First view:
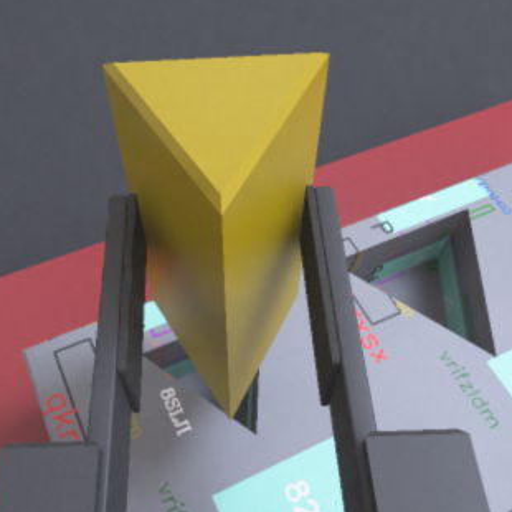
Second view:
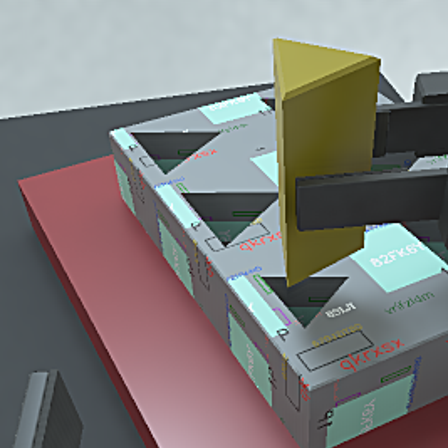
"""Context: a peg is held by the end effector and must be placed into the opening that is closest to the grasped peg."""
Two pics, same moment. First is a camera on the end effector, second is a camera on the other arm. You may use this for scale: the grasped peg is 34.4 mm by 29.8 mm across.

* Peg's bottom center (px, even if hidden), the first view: [226, 338]
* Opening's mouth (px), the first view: [219, 362]
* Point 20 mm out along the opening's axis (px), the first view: [225, 327]
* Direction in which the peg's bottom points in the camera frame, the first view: [0.05, 0.61, 0.79]
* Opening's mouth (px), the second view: [304, 293]
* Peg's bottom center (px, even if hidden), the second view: [310, 255]
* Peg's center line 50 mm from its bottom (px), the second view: [311, 134]
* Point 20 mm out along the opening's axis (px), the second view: [305, 251]
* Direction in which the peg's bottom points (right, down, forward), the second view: [0.06, 0.59, 0.80]
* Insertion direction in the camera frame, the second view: [0.03, 0.67, 0.74]
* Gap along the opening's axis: 17.9 mm
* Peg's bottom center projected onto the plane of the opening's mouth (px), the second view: [309, 292]
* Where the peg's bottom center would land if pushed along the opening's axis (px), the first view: [221, 368]
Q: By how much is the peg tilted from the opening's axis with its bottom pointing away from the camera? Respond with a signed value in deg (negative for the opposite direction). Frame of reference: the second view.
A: 6
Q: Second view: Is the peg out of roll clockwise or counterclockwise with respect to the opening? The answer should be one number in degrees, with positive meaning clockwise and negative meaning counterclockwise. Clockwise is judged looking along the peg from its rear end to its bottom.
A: 24
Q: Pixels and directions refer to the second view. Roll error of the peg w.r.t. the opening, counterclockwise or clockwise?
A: Clockwise
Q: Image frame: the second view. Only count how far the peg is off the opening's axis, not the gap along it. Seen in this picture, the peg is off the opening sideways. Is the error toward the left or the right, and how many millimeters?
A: Toward the right, 1.7 mm
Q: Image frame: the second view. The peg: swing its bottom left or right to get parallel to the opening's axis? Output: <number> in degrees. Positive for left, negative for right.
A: 1
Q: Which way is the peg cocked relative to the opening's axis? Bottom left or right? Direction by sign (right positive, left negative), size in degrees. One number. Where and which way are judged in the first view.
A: 6
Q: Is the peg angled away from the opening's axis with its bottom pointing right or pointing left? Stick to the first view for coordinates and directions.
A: Right
